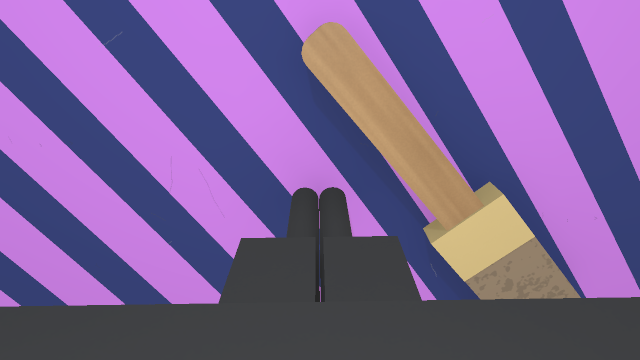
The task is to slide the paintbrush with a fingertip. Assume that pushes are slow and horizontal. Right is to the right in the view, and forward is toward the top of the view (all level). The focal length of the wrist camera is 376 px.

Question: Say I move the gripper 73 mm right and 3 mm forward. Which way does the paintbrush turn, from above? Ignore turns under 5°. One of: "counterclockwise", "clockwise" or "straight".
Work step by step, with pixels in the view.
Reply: The push goes from [318, 203] to [493, 196].
In the view, it goes mostly right.
The center of mass is at [459, 211].
The push's line passes above the center of mass.
Pushing right, above the center of mass, turns it clockwise.
Answer: clockwise

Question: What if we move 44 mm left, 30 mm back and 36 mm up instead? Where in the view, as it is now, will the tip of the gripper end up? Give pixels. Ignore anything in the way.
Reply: [196, 322]
